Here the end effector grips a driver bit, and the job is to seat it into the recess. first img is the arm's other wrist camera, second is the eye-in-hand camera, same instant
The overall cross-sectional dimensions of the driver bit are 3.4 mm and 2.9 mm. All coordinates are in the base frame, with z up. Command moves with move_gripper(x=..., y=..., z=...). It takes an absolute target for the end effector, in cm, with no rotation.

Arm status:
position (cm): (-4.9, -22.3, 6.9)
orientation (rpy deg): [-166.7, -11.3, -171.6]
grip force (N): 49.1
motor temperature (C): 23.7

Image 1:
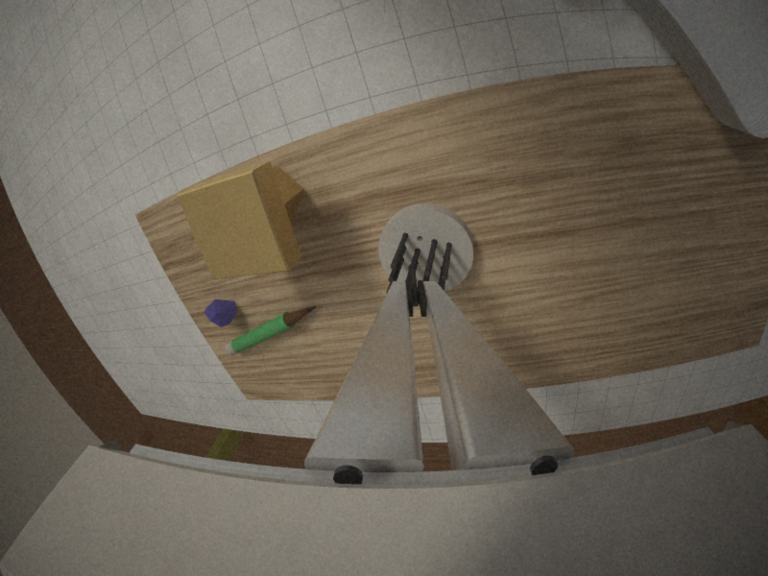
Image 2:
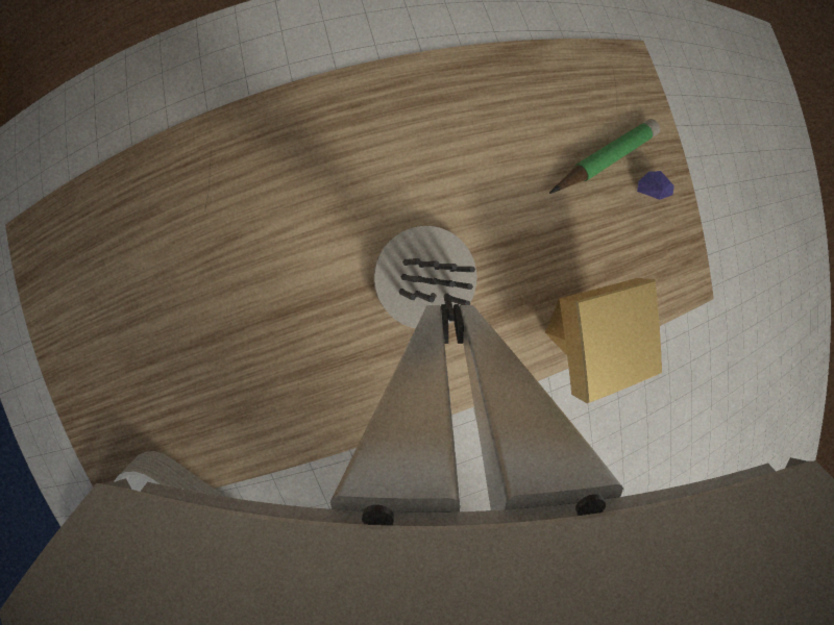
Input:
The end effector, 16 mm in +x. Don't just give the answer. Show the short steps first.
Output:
Now at (-4.9, -22.3, 6.9)
Move by (1.6, 0.0, 0.0)
x: -4.9 + 1.6 = -3.3
y: -22.3 + 0.0 = -22.3
z: 6.9 + 0.0 = 6.9
=> move_gripper(x=-3.3, y=-22.3, z=6.9)
